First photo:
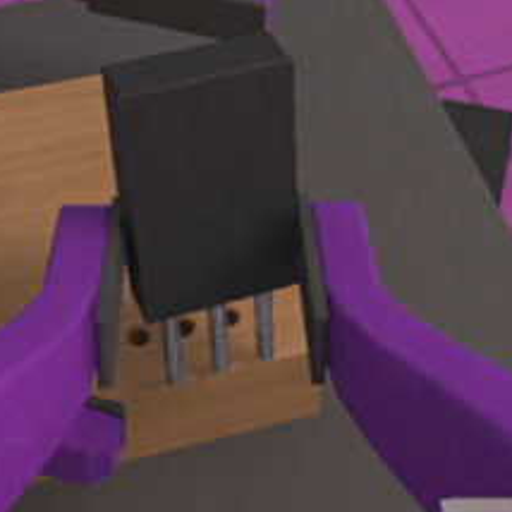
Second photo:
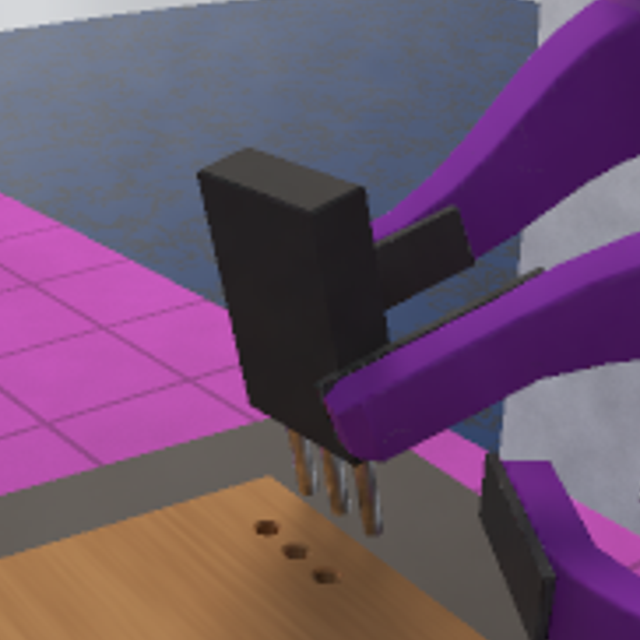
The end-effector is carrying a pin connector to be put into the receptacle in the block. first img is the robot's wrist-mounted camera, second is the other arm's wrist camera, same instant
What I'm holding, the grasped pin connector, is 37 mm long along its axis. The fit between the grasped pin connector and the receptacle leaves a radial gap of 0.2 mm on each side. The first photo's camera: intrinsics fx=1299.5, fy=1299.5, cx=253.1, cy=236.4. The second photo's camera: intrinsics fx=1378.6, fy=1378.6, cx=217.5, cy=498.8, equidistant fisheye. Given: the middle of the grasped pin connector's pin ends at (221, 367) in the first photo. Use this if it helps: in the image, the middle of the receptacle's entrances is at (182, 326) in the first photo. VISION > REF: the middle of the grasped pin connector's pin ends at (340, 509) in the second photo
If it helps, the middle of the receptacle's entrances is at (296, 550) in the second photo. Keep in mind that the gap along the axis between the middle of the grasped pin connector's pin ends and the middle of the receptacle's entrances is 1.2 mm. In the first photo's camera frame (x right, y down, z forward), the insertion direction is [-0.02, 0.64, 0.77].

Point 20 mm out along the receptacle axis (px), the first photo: (178, 207)
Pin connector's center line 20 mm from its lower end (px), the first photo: (208, 215)
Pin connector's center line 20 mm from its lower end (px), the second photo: (309, 342)
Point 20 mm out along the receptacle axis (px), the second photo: (302, 364)
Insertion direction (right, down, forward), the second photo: [0.00, 0.86, 0.51]
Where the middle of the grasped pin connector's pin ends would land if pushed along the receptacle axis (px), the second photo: (340, 520)
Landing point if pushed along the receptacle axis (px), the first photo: (221, 373)
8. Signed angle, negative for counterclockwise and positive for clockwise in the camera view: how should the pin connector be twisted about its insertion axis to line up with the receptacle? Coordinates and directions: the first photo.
4°
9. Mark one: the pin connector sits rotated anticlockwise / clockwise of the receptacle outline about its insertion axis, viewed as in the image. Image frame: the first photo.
anticlockwise
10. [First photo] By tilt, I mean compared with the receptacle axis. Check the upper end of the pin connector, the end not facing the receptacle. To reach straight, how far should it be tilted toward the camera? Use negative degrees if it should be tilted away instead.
13°
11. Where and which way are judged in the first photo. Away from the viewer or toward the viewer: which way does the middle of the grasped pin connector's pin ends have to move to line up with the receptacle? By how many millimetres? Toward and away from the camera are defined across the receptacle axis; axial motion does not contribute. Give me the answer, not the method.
6.3 mm away
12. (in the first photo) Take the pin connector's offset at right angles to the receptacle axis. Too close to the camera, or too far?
Too close.
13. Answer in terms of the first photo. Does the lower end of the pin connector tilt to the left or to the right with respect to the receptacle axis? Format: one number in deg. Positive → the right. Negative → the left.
3
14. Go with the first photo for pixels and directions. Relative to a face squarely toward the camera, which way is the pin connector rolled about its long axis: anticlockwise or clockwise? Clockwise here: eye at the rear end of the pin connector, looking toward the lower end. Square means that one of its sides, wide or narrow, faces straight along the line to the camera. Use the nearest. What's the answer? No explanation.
Anticlockwise
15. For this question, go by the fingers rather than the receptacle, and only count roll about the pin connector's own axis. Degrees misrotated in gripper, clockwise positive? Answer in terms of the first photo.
-18°
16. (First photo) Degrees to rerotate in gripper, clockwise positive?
+18°
